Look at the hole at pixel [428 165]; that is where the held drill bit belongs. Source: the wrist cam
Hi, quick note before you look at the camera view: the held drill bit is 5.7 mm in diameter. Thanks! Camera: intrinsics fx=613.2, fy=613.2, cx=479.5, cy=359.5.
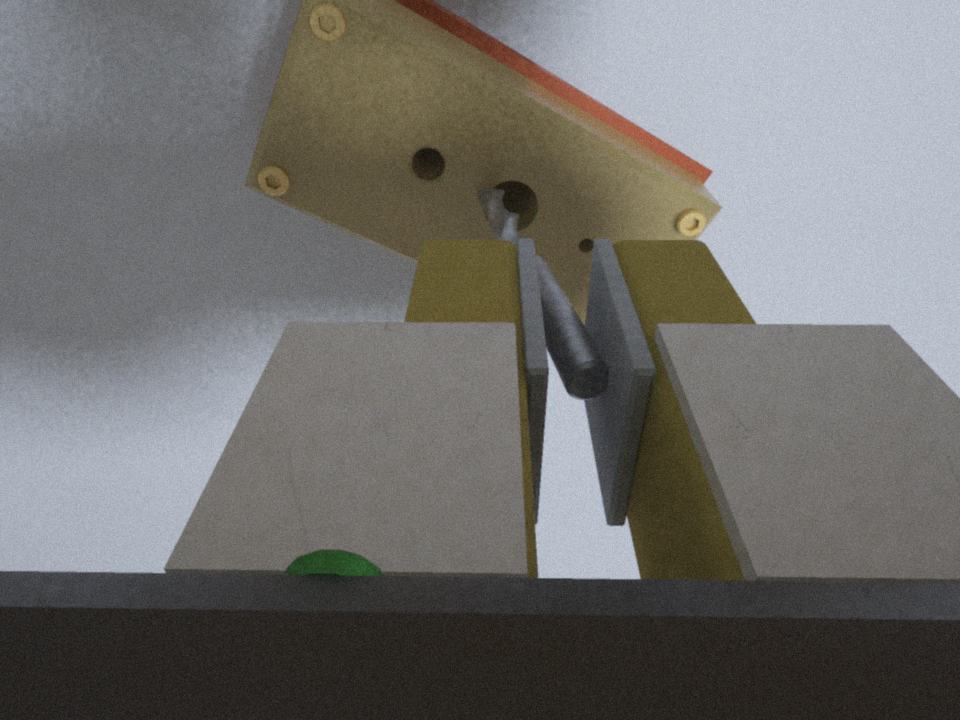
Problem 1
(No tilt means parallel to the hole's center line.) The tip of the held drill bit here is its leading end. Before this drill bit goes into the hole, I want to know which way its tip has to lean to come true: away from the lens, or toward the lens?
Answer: Toward the lens
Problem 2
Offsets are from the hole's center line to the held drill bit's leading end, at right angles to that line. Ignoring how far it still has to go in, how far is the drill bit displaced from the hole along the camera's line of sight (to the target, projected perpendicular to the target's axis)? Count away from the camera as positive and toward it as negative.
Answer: +5 mm
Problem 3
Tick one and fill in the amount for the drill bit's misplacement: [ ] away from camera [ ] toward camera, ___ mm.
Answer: Away from camera, 5 mm
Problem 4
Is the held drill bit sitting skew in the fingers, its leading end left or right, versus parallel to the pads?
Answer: Left
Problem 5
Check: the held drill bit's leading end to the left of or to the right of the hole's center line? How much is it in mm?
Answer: 13 mm right
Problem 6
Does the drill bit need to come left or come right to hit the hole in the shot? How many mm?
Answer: Left, 13 mm
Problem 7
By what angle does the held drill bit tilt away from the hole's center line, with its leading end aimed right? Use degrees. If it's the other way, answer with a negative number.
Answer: -7.4
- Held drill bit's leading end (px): [490, 193]
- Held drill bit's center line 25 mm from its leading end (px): [513, 238]
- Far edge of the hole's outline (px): [428, 182]
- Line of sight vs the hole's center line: 19.6 deg
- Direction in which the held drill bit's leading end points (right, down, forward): [-0.15, -0.54, 0.83]
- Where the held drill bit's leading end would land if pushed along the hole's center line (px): [489, 190]
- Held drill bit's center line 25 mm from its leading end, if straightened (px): [495, 248]
